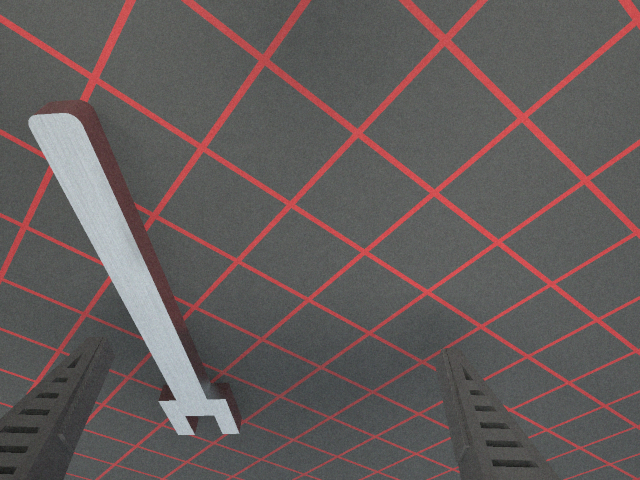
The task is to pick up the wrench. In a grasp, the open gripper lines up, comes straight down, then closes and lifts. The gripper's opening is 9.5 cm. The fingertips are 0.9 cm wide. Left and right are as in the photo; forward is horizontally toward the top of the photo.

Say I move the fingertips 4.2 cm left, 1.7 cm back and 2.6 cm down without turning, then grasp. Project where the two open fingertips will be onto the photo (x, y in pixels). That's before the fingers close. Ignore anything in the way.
[37, 314] and [300, 323]

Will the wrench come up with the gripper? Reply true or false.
true

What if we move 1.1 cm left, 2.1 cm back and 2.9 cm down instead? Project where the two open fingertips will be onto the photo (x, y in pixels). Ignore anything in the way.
[128, 317] and [383, 325]

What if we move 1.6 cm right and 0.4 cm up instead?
[161, 359] and [495, 369]

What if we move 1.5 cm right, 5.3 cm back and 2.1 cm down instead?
[208, 384] and [443, 391]

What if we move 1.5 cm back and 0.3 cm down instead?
[130, 367] and [427, 377]

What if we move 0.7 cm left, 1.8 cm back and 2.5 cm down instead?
[132, 318] and [396, 327]
